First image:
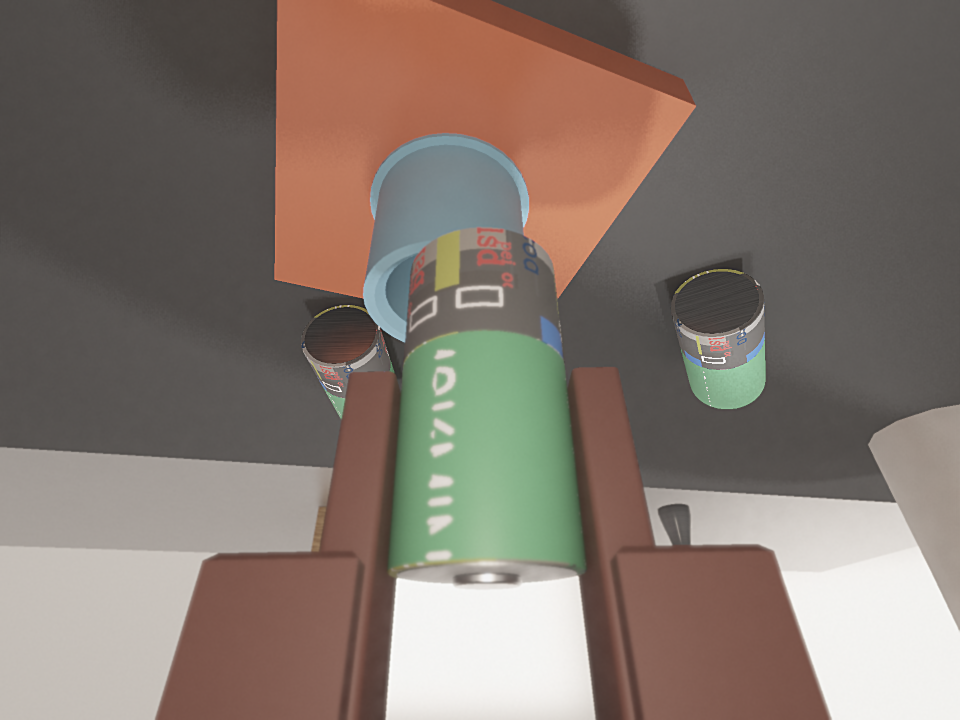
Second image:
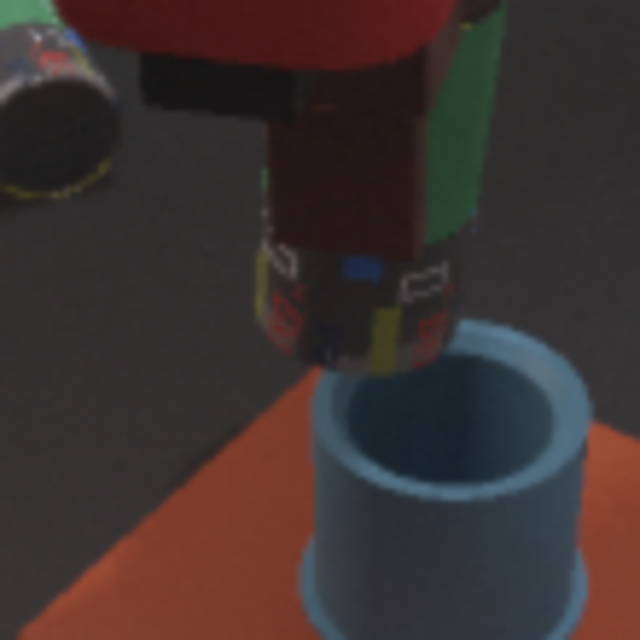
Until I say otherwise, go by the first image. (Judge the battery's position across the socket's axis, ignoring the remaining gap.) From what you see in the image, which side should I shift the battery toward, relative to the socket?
The left

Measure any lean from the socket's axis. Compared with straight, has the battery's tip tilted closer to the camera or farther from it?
Closer to the camera.

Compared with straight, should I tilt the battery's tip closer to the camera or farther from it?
Farther from the camera.

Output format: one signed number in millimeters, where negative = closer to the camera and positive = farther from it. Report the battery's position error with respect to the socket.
-14
